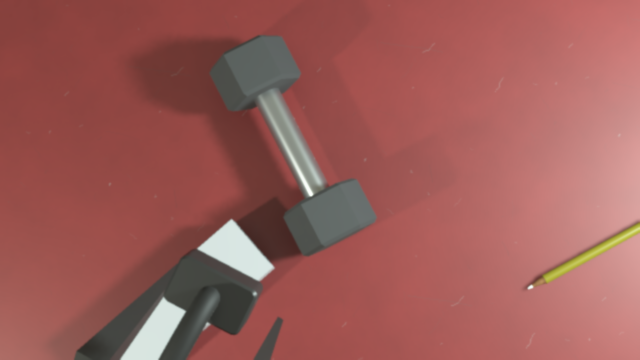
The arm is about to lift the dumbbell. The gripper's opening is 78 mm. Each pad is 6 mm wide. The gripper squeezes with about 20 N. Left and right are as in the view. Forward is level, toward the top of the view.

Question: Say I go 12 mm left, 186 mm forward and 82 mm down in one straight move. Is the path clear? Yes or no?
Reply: Yes
